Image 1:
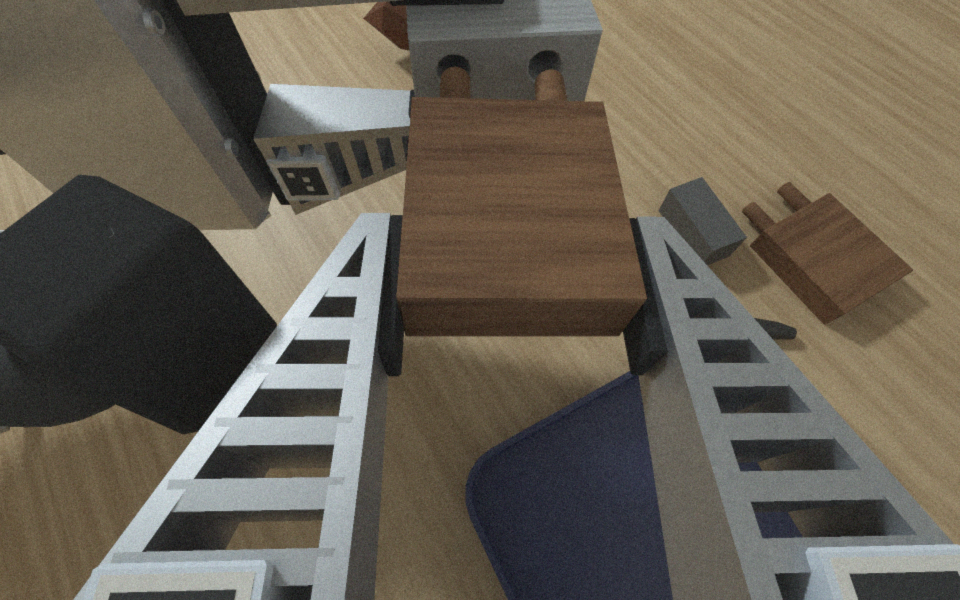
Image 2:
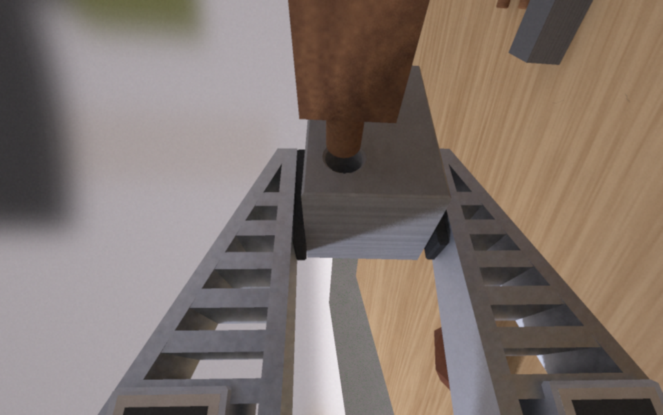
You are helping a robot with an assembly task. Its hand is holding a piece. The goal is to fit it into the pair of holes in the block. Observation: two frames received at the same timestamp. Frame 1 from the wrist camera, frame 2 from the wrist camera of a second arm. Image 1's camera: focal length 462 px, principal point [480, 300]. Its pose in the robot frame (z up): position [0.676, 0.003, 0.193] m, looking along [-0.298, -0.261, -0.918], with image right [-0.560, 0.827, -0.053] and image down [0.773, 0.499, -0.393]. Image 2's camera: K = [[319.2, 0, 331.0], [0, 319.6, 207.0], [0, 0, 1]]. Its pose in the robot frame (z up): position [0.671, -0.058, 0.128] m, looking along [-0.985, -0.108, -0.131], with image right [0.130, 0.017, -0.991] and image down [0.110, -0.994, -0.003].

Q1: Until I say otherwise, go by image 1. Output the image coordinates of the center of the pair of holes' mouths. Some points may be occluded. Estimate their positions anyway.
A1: [499, 69]
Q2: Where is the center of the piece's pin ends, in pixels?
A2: [502, 80]
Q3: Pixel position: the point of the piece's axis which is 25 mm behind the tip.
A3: [507, 161]
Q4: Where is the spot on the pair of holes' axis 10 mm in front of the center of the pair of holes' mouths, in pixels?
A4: [505, 98]
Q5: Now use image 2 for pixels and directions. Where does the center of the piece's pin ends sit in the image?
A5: [344, 106]
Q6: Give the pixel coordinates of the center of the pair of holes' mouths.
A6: [344, 121]
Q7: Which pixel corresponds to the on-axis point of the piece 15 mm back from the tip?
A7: [349, 37]
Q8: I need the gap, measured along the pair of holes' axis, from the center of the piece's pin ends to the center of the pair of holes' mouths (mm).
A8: 4
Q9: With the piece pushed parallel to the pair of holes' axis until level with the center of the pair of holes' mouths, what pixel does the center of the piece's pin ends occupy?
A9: [343, 120]
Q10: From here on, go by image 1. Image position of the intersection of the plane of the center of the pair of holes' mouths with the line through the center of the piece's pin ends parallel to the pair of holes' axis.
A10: [500, 69]
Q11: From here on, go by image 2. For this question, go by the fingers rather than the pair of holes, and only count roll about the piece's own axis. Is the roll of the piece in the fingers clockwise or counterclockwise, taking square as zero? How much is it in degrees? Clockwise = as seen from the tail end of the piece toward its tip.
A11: 0°
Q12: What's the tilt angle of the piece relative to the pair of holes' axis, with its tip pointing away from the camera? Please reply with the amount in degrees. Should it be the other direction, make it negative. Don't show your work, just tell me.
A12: 5
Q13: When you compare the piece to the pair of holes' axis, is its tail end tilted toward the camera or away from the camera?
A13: Toward
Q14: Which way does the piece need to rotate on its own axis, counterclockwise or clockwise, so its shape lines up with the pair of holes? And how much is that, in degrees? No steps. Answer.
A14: 1° counterclockwise
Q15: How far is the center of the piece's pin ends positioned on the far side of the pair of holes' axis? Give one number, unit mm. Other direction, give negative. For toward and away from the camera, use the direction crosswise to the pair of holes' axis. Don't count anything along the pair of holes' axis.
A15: 0
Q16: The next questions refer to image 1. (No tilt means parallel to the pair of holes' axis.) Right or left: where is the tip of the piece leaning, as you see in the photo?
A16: right
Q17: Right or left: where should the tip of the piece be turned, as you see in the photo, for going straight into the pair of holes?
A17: left
